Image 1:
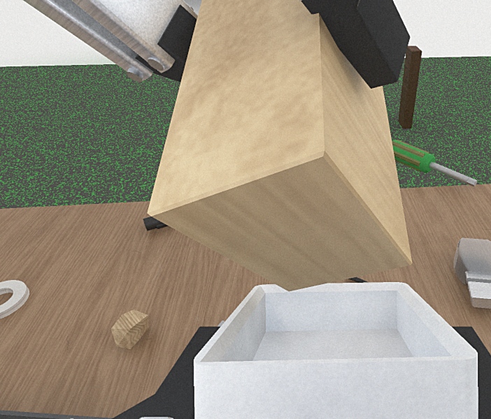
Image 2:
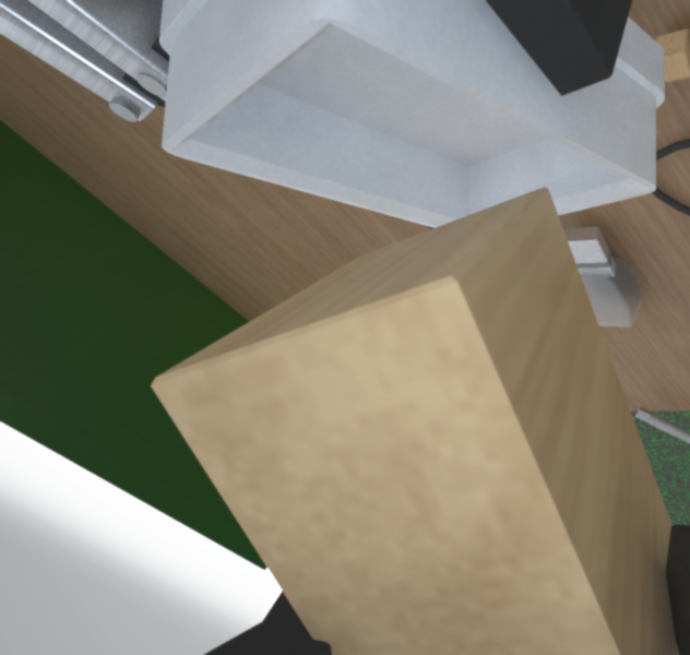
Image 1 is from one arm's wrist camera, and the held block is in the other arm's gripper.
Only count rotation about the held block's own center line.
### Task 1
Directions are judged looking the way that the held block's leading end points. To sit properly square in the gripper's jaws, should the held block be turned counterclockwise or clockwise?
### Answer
Clockwise
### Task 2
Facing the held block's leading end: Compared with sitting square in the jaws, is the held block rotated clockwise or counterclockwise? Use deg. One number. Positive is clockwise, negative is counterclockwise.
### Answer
11
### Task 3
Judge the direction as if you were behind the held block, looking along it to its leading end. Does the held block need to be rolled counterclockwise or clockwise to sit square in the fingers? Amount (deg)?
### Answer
Clockwise, 11 deg
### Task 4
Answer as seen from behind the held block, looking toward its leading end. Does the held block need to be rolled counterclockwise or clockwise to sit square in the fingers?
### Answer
Clockwise
